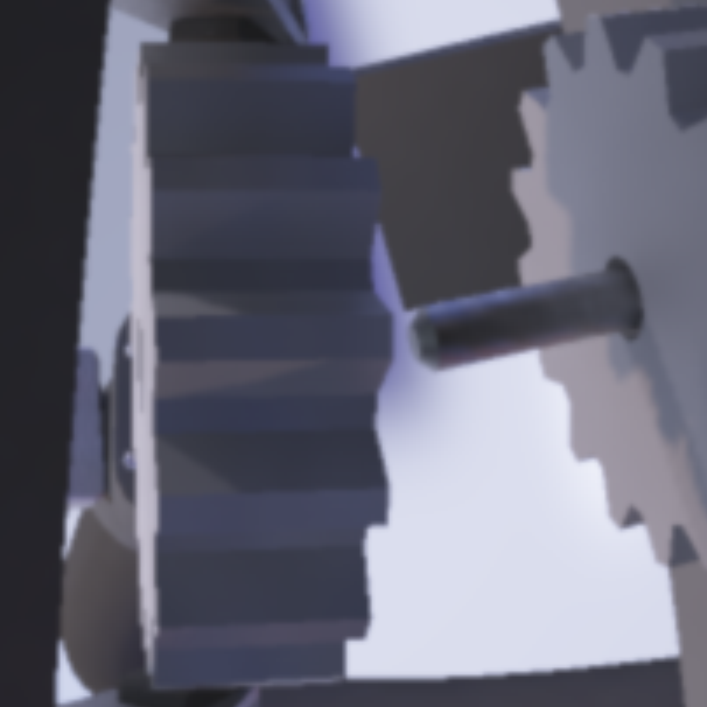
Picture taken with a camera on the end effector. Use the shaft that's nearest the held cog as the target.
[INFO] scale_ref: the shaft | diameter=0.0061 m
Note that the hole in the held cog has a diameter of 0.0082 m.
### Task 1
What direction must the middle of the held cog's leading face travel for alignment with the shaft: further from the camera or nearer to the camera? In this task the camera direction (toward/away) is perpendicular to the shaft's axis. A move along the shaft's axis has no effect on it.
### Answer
Further
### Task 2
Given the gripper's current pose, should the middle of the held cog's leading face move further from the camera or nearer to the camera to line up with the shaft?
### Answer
Further
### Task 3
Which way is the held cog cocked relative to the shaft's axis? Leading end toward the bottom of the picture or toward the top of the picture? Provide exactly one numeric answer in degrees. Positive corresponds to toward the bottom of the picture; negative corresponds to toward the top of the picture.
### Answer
11.1
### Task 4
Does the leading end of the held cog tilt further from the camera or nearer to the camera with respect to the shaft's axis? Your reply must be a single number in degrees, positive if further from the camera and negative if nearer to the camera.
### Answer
0.8
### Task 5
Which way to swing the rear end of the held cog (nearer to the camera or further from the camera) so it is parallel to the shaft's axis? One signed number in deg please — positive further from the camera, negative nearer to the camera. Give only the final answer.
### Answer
0.8
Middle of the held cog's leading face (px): [316, 363]
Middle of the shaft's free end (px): [413, 343]
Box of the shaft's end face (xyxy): [407, 325, 419, 360]
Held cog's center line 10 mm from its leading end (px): [199, 365]
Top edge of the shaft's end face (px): [409, 325]
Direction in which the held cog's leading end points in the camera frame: [0.99, -0.02, 0.12]
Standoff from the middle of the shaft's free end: 9.9 mm
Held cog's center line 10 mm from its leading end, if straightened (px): [201, 388]
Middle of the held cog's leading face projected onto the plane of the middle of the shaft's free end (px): [426, 339]
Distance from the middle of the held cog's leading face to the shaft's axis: 4.7 mm
